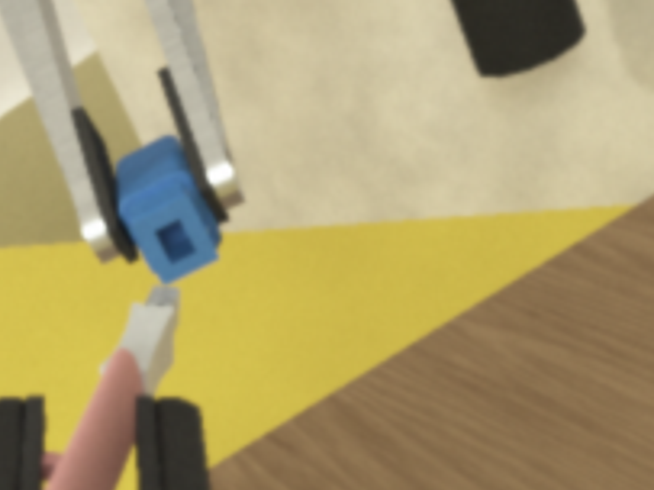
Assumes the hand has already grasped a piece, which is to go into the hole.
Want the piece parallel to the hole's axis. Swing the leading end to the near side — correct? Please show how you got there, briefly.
Leading end at (166, 303)
30 mm back along its center line: (110, 428)
If it were straight, that would be at (184, 397)
The difference has a component of 20.2 px to the far side
At about 8.86 px/mm, that's 20.2 / 8.86 = 2.3 mm
Its back end leans asin(2.3 / 30) = 4° that way, so its leading end points to the near side
So: no
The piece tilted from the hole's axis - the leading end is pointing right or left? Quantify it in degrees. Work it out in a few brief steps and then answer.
Leading end at (166, 303)
30 mm back along its center line: (110, 428)
If it were straight, that would be at (184, 397)
The difference has a component of 79.5 px left
At about 9.66 px/mm, that's 79.5 / 9.66 = 8.2 mm
Its back end leans asin(8.2 / 30) = 16° that way, so its leading end points right
So: right, 16°
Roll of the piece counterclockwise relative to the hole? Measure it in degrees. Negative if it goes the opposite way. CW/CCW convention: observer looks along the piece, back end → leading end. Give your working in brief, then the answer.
Across its leading end, its midline runs from (153, 301) to (180, 304)
Matched to the hole, that would run from (155, 307) to (178, 298)
So it's rolled about 28° clockwise
So: -28
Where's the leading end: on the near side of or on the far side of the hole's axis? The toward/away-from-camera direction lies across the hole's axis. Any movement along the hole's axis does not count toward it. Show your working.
Leading end at (166, 303), hole at (175, 241)
Gap along the axis ≈ 21.1 mm
Pushed straight in, it lands at (158, 255)
Its miss has a component of 9.5 px to the far side
Scale that way ≈ 6.76 px/mm
Offset = 9.5 / 6.76 = 1.4 mm
So: far side
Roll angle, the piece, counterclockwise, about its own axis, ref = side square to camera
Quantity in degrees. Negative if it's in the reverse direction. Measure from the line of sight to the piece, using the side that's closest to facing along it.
21
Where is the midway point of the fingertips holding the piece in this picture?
(90, 409)
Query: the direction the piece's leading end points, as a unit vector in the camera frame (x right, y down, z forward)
[0.25, -0.46, 0.85]
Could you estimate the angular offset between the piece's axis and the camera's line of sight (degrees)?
29°
